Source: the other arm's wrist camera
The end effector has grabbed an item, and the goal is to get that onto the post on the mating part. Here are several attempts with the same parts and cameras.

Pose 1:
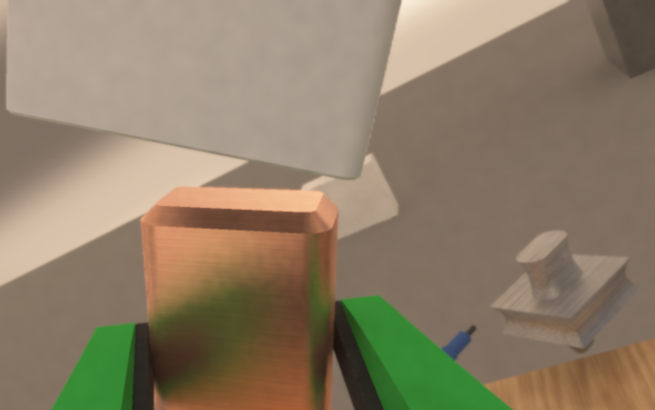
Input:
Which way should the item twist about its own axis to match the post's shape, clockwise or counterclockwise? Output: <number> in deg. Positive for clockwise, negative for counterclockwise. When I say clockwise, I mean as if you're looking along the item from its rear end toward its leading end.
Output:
0.3
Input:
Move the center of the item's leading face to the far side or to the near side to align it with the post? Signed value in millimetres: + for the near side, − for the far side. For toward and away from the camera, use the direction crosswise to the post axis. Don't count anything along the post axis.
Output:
-12.7
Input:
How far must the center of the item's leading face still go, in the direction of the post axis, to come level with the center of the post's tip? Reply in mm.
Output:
11.1 mm

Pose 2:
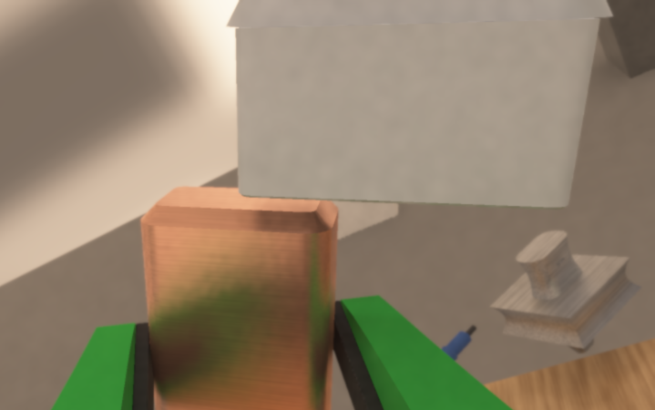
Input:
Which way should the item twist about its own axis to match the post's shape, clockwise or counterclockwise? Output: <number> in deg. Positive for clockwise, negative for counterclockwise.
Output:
0.0
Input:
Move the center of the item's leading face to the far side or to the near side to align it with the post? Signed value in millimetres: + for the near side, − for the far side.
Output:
-2.5
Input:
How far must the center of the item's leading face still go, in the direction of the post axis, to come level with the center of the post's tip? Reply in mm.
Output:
3.3 mm

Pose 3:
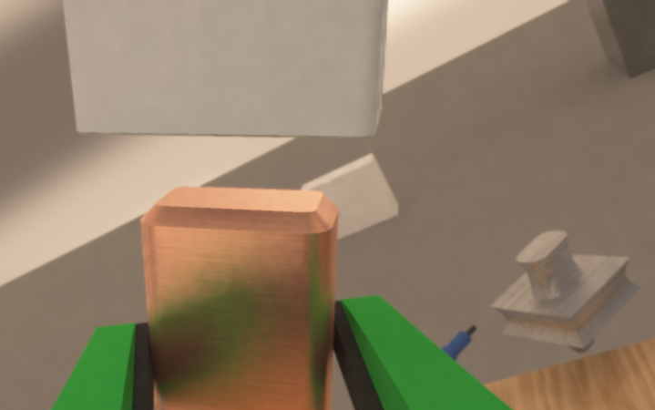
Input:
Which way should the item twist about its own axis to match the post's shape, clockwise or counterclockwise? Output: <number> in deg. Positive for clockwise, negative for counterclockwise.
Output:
0.0
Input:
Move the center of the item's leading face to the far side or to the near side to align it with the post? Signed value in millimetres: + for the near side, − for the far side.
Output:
0.0
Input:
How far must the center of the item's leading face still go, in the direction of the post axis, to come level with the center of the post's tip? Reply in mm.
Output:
9.8 mm

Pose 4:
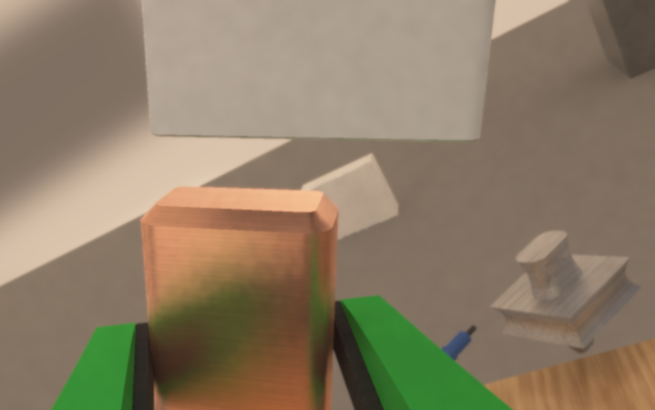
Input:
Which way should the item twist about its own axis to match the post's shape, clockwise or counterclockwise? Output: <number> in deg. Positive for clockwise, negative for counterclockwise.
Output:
-1.1
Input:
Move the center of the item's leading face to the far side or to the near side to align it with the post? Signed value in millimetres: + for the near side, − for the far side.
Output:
-4.1
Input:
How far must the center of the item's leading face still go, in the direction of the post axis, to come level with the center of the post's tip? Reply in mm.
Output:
10.0 mm

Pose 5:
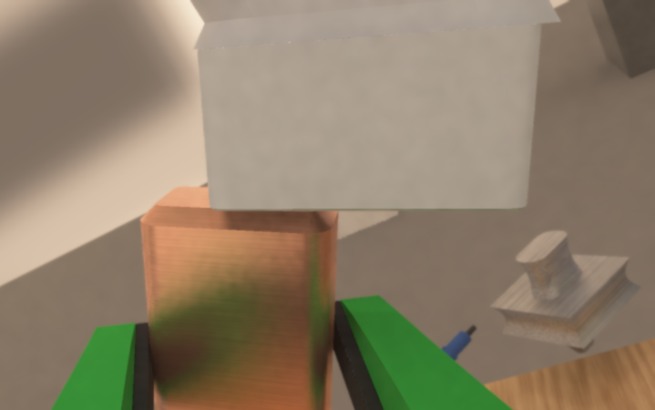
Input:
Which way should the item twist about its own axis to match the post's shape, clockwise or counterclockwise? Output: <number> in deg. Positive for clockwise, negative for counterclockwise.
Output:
-1.4
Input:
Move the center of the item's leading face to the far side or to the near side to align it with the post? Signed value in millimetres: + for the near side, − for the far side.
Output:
-1.9
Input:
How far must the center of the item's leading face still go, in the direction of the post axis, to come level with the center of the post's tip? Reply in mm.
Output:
1.8 mm

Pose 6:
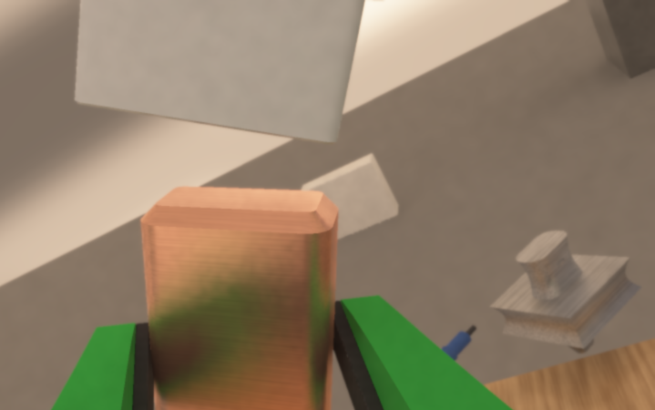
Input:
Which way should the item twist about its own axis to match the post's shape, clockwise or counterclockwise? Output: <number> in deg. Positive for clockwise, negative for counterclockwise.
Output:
7.1
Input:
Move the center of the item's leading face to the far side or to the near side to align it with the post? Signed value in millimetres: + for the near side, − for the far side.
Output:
11.4
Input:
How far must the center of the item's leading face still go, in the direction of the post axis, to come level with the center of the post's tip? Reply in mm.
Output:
9.0 mm

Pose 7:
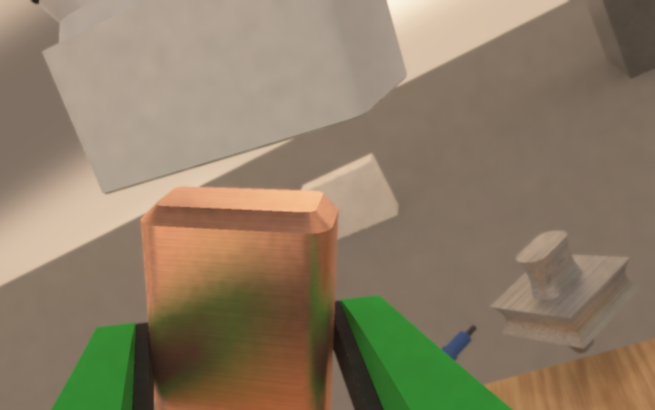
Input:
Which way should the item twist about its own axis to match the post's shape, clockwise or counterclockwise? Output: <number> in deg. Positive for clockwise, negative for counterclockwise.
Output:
-11.0
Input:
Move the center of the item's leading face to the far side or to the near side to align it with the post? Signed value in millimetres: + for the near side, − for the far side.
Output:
-2.0
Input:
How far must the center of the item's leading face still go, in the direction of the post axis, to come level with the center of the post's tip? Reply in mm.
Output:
8.2 mm

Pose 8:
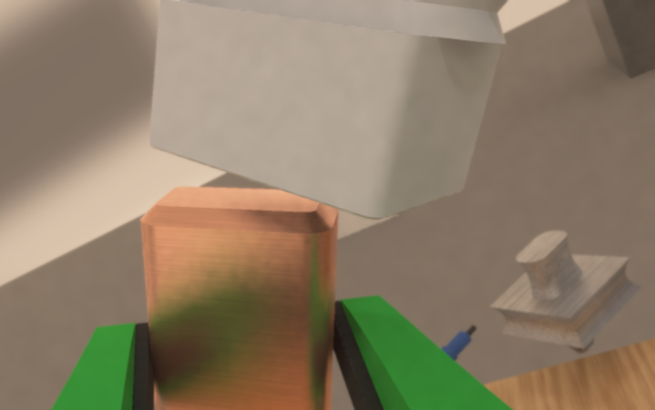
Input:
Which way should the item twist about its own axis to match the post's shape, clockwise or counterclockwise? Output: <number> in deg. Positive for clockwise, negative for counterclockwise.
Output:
-26.5
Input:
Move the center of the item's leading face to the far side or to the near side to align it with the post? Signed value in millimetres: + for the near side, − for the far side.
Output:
-0.1
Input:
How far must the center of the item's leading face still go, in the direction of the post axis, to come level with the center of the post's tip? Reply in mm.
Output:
3.8 mm
